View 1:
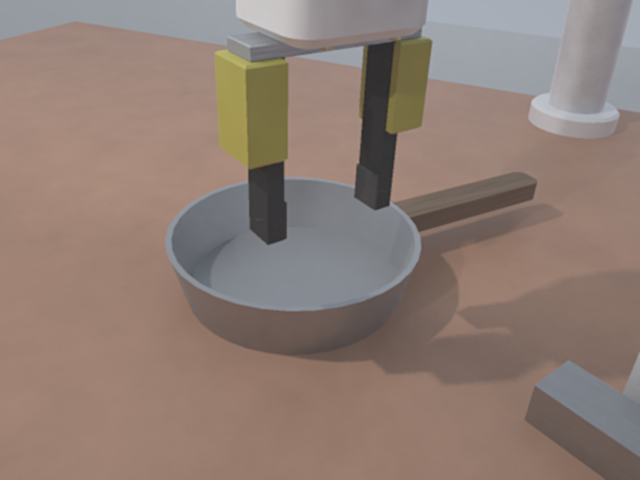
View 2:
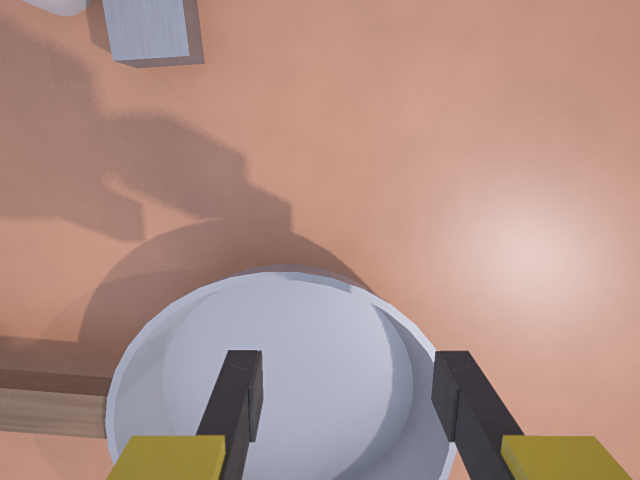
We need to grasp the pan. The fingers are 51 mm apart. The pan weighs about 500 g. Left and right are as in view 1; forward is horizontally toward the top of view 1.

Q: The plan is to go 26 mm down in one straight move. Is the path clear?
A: Yes.
